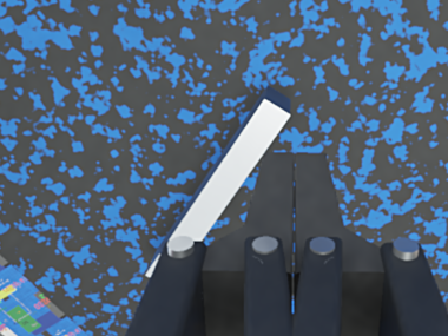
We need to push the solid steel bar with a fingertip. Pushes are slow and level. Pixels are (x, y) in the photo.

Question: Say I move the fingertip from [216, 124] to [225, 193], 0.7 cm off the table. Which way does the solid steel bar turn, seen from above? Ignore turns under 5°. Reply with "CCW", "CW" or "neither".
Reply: CW
